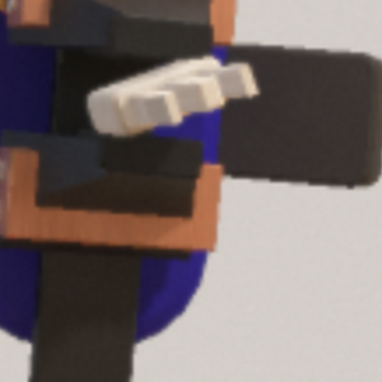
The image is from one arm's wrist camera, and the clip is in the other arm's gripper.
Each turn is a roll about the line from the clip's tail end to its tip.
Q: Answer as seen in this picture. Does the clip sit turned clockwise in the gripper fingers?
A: No
